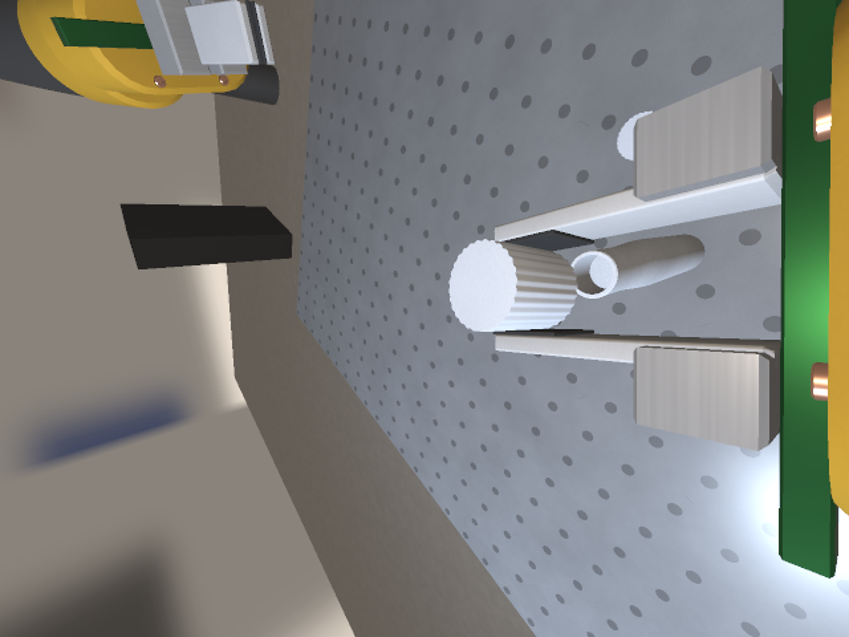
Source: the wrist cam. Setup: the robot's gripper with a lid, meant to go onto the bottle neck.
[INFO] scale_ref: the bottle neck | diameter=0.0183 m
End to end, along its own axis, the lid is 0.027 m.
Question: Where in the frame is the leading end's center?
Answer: (540, 290)
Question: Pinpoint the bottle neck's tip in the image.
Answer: (591, 274)
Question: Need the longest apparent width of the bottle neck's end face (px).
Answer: 50 px
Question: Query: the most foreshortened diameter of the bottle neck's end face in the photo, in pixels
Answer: 48 px
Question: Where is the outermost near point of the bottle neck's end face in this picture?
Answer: (616, 268)
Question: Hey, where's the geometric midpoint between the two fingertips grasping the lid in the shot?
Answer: (514, 290)
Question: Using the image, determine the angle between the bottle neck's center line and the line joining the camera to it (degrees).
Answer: 23.6 degrees
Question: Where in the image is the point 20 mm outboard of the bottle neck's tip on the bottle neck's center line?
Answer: (565, 280)
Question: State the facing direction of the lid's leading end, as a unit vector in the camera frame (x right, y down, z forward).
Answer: [0.80, -0.02, 0.60]
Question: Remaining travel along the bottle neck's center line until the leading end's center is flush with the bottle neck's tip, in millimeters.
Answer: 37.6 mm
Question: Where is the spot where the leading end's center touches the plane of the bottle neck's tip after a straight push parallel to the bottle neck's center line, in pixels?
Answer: (592, 277)
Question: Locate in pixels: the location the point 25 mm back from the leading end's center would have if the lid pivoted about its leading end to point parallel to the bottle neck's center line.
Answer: (489, 302)
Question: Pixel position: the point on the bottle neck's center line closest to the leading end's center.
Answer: (538, 287)
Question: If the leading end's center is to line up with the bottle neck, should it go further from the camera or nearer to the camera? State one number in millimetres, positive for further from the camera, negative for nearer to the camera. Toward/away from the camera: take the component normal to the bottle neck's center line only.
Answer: 0.3
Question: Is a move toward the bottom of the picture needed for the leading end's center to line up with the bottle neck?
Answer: No
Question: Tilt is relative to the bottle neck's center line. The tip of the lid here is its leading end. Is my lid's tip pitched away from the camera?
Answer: No.
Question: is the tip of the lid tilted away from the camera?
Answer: no
